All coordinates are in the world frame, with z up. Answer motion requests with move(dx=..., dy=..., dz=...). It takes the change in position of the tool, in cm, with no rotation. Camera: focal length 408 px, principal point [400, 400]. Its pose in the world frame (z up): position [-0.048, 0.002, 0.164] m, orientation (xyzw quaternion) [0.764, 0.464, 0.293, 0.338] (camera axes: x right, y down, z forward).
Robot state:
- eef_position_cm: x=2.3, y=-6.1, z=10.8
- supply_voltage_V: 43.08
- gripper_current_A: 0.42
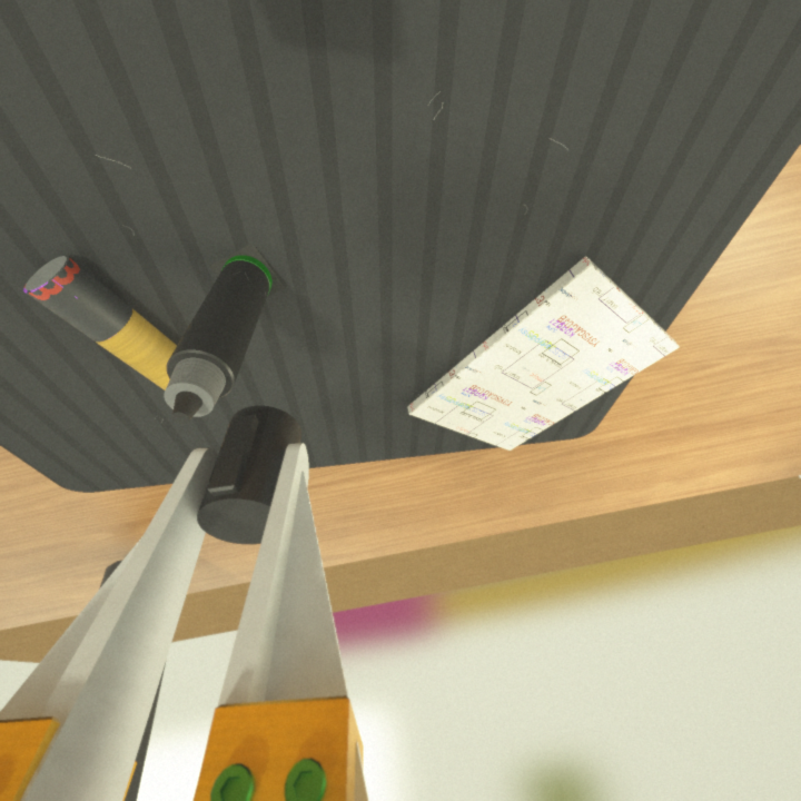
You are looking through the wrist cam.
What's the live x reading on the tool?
2.3
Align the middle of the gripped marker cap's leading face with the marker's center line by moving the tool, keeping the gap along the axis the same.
move(dx=-1.0, dy=-2.4, dz=-0.2)
